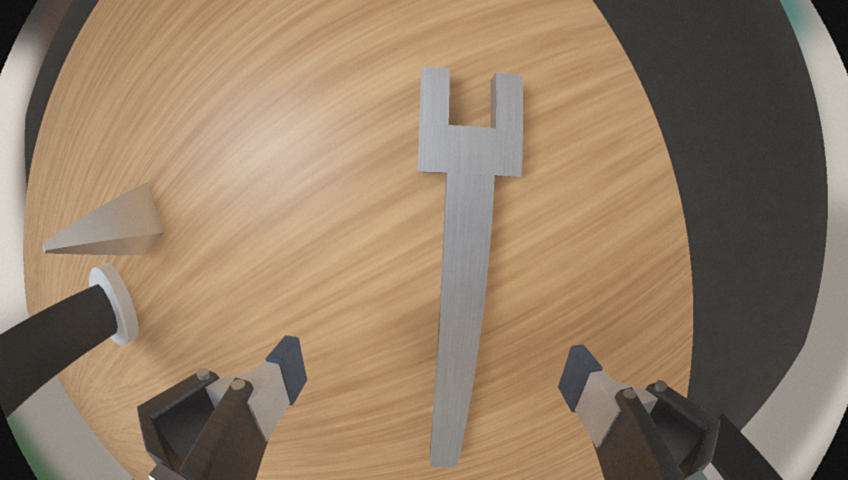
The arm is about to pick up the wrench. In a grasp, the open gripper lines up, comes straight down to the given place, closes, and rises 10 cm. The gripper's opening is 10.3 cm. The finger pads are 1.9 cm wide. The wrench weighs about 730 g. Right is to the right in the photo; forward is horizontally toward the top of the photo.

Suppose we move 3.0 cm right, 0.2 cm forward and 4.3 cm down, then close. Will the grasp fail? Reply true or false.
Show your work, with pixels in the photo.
Open fingertips: (390, 311) and (580, 312)
Their height above the table: 2.0 cm
Way in: clear.
Between the pads: nothing. They close 0.7 cm short of it.
Answer: true
